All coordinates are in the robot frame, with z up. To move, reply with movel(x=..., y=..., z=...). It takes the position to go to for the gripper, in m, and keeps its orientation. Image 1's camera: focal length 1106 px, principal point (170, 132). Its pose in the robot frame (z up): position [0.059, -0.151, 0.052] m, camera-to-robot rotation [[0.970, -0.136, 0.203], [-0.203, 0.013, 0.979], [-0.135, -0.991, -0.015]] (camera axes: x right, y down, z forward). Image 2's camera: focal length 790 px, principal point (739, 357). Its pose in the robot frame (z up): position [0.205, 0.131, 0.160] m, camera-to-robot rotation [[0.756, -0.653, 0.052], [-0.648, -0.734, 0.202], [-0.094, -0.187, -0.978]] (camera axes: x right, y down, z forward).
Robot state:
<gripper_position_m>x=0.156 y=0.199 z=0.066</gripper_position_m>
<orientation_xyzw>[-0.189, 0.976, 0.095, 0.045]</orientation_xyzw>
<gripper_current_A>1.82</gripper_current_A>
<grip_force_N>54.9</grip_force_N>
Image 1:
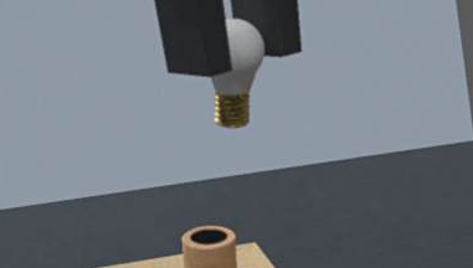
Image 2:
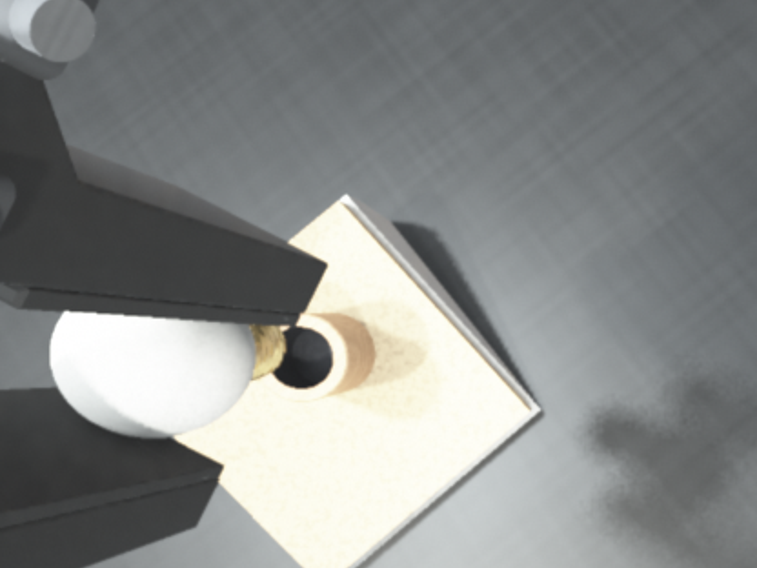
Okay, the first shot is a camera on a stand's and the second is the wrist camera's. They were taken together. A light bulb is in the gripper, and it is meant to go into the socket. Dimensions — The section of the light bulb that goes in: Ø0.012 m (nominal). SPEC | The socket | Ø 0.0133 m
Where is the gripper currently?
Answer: x=0.156 y=0.199 z=0.066
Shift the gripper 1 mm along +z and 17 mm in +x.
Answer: movel(x=0.173, y=0.199, z=0.067)
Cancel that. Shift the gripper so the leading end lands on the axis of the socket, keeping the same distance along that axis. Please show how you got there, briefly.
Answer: Now at x=0.156 y=0.199 z=0.066
Move by x=-0.010 y=0.002 z=0.001
x: 0.156 - 0.010 = 0.146
y: 0.199 + 0.002 = 0.201
z: 0.066 + 0.001 = 0.067
Final answer: movel(x=0.146, y=0.201, z=0.067)
